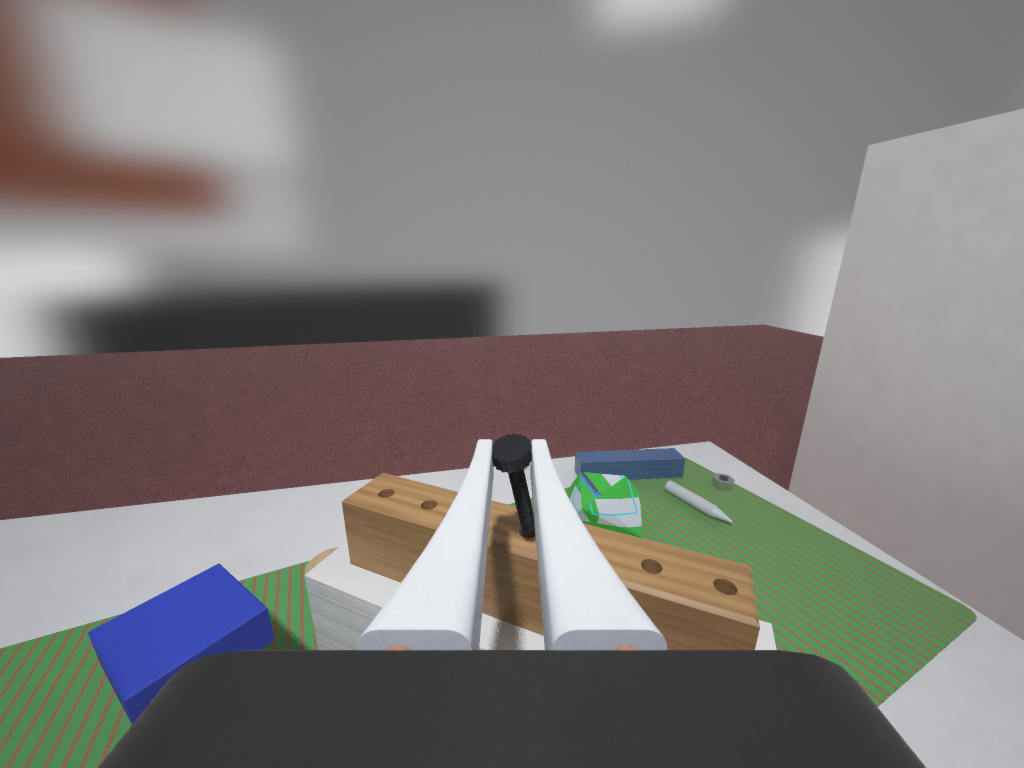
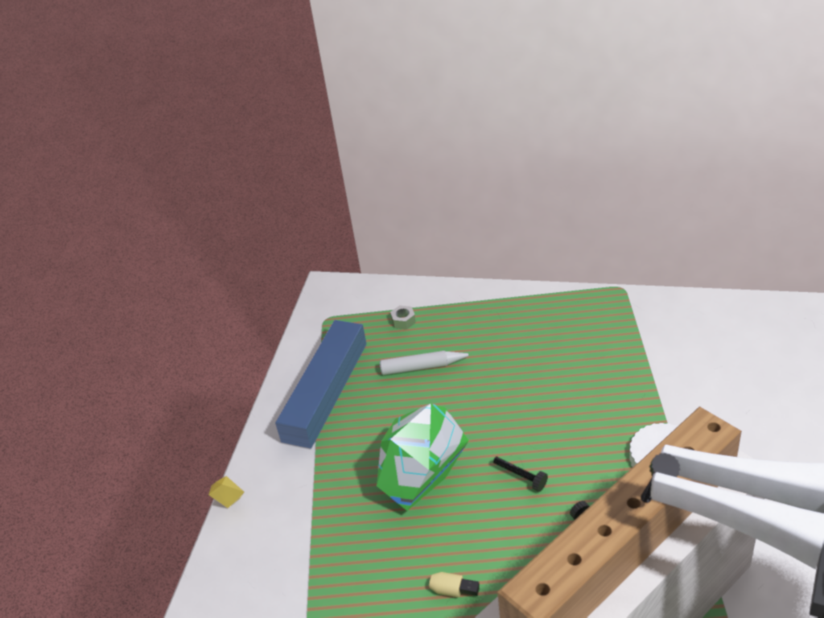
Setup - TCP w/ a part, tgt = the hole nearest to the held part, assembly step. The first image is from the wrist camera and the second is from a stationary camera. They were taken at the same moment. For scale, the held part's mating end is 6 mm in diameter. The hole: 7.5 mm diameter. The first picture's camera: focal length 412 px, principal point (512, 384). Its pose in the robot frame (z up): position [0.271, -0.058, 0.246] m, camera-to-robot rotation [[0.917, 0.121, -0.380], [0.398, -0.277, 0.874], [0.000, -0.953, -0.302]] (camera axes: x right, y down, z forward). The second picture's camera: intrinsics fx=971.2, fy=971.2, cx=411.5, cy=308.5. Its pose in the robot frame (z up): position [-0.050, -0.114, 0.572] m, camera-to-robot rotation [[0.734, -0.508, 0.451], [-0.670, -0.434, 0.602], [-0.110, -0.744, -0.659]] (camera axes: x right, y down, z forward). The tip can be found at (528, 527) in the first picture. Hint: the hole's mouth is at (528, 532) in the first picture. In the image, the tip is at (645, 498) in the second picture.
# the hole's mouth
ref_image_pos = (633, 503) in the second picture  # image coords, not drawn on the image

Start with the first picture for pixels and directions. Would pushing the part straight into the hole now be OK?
Not yet. Tilt the part's tail end 9 deg right and 15 deg to the far side, pivoting on its tip. Move the part 6 mm to the far side. Then push it straight in.
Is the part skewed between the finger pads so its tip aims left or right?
right
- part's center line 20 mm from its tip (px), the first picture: (520, 491)
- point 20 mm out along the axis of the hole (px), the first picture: (528, 489)
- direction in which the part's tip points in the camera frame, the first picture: [0.17, 0.84, 0.52]
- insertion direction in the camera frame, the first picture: [0.00, 0.95, 0.30]
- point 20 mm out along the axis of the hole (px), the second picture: (635, 479)
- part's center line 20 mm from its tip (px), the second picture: (655, 483)
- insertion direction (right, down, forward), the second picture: [0.11, 0.74, 0.66]
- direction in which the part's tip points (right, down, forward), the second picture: [-0.04, 0.55, 0.83]
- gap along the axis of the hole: 7 mm
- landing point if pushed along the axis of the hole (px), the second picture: (645, 506)
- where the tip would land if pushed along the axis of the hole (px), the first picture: (528, 542)
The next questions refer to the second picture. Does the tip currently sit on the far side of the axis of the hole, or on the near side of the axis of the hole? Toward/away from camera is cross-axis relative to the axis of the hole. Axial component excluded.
near side
